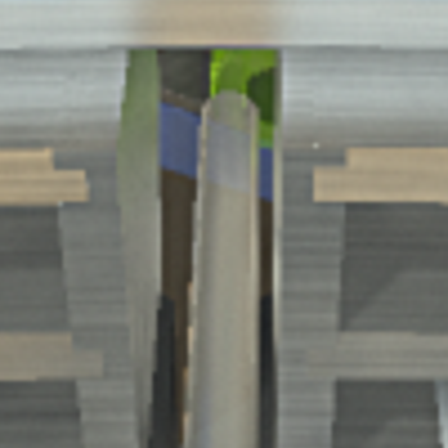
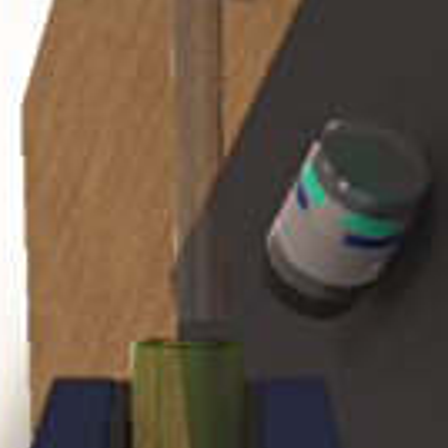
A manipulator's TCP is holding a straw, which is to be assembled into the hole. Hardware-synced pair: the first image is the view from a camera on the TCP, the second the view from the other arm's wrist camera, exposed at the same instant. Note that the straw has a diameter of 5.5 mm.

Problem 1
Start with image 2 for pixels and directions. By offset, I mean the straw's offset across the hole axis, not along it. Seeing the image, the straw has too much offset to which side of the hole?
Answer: The right
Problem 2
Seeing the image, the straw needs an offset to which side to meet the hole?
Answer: The left
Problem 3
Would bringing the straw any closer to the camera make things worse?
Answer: Yes
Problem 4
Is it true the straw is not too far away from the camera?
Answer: Yes
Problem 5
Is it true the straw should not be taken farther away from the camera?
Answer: No
